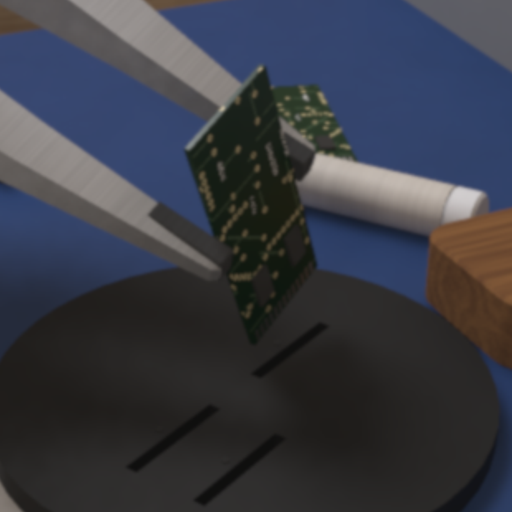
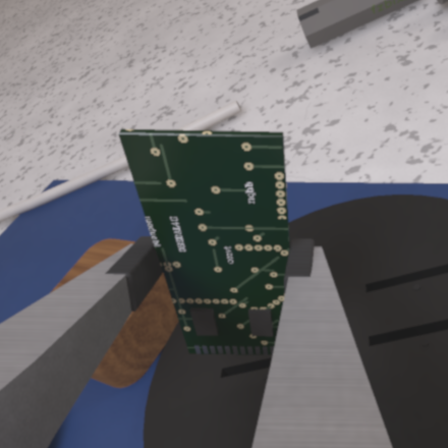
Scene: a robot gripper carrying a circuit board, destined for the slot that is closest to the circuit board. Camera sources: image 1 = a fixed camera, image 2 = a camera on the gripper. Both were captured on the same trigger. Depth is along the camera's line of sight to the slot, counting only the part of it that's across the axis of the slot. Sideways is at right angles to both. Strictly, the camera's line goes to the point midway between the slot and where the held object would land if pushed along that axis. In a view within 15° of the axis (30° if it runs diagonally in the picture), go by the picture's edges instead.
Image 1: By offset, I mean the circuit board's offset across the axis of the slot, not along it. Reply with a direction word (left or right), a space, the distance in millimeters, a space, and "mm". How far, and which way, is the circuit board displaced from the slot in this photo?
left 1.9 mm

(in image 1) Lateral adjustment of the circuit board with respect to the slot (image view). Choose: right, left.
Right

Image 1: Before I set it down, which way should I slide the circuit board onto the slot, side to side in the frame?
Right

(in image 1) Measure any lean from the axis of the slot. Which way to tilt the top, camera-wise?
Away from the camera.

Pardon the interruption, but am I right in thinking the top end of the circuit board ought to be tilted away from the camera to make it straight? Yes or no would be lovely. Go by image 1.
Yes

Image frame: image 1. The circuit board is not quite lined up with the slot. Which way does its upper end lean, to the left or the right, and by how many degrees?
To the left, 12°

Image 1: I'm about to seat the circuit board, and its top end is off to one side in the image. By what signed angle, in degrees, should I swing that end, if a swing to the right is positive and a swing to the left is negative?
12°

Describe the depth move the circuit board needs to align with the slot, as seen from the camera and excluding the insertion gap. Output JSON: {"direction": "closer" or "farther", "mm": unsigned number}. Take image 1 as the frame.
{"direction": "closer", "mm": 2.9}
